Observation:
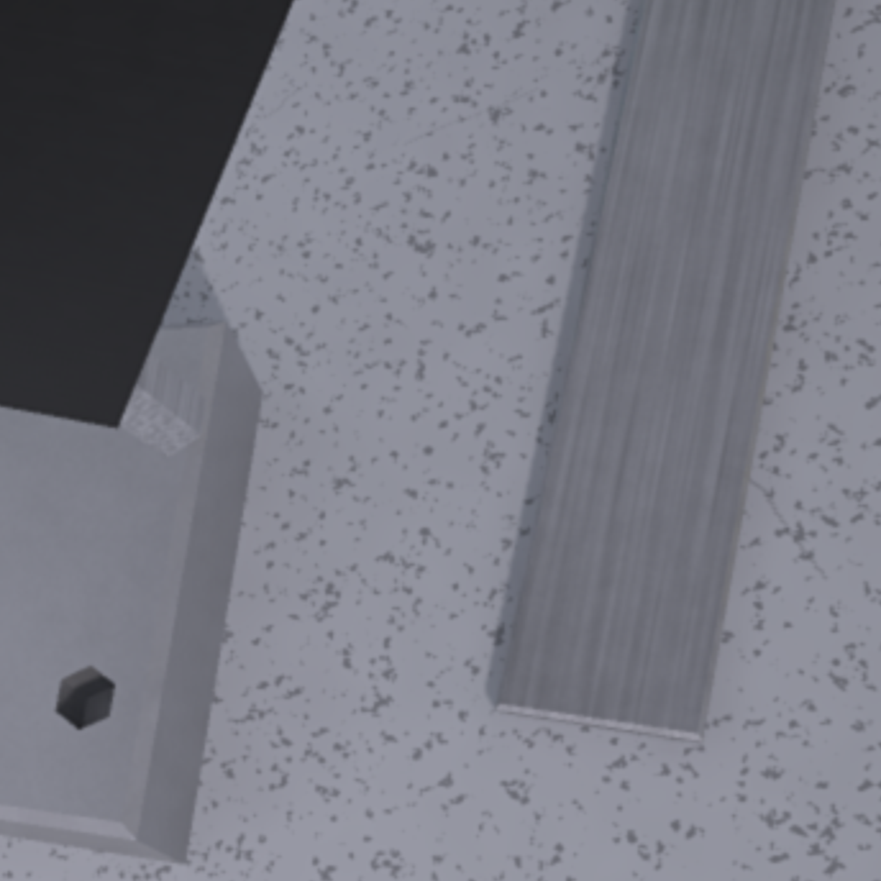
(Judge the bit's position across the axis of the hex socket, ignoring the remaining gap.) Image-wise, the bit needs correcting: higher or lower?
Lower

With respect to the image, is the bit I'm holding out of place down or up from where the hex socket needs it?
up

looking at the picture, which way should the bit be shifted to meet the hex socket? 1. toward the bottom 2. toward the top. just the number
1

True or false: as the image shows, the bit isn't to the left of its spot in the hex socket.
True

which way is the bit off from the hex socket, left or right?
right

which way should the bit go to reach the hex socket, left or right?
left

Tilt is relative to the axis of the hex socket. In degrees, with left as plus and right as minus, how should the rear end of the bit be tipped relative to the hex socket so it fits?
-13.8°
